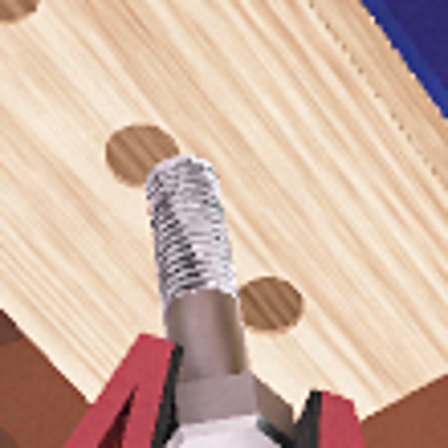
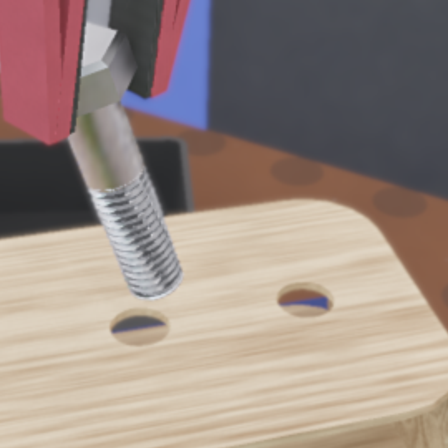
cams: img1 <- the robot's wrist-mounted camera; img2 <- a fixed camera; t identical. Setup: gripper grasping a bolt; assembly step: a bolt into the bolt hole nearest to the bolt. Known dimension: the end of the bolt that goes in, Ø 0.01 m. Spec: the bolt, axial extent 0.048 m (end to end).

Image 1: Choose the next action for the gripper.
Swing the bolt's rear end 10 degrees left and 13 degrees towards the camera, pivoting on its tip. Shift the bolt 5.8 mm left and 6.5 mm away from the camera. Then push it straight in.
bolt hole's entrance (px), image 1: [142, 157]
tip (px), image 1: [181, 179]
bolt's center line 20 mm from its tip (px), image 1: [198, 289]
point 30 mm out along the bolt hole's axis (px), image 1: [126, 271]
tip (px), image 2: [156, 282]
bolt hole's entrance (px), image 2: [140, 326]
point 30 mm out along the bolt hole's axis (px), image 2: [139, 189]
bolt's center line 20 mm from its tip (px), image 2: [122, 192]
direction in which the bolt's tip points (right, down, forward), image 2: [0.22, 0.80, 0.56]
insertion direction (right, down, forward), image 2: [-0.06, 0.86, 0.51]
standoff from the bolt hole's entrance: 16.3 mm
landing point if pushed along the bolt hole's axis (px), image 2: [156, 356]
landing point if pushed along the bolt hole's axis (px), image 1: [187, 122]

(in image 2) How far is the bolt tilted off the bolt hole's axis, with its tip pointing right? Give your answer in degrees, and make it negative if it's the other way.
+16

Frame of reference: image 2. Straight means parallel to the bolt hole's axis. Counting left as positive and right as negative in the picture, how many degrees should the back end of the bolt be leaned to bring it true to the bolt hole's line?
-16°
